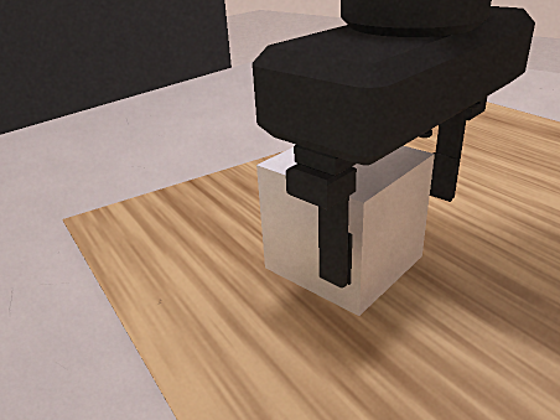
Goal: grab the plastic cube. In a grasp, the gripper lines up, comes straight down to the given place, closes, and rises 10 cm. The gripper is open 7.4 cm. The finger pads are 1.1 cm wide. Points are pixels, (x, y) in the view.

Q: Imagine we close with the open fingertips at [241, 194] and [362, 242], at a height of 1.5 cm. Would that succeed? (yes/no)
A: no
